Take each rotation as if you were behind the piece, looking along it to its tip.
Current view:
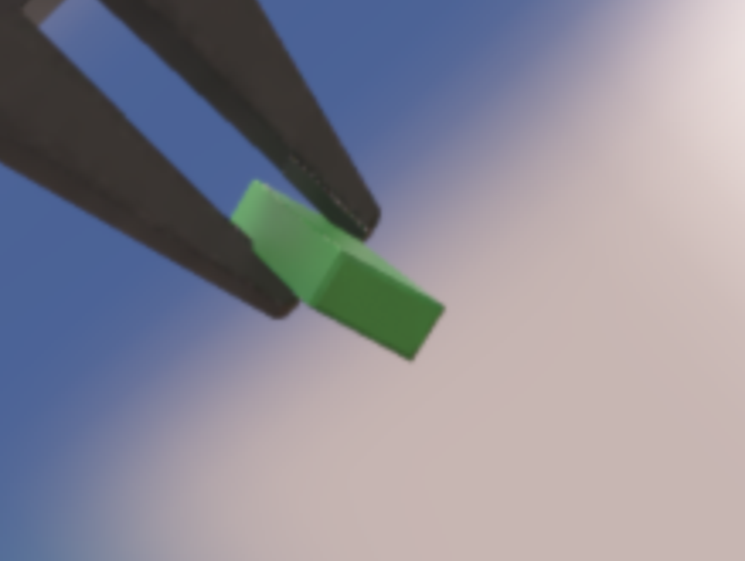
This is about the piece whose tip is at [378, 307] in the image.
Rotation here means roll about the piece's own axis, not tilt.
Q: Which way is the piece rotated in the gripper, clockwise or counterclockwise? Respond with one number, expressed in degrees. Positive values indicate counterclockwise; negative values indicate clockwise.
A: -19
